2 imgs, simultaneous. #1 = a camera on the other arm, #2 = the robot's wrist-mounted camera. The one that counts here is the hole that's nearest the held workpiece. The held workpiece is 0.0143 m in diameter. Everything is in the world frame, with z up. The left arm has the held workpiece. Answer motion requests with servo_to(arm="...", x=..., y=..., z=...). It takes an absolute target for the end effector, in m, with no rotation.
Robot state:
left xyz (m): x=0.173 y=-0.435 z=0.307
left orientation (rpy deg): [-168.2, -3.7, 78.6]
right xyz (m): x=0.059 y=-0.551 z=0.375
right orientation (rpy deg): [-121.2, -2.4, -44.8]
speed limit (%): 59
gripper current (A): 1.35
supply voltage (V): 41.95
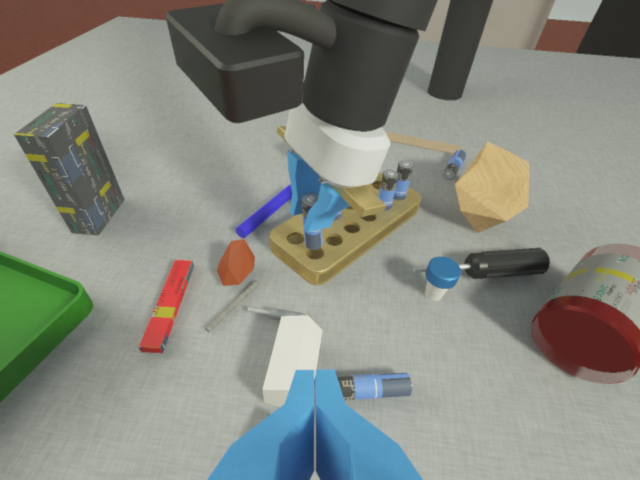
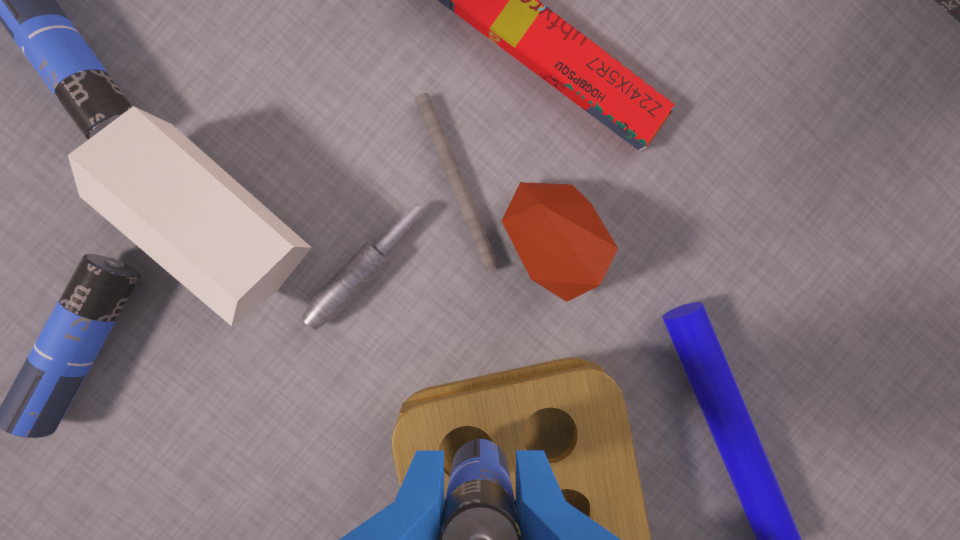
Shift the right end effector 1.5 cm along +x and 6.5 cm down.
servo_to(arm="right", x=0.074, y=-0.551, z=0.310)
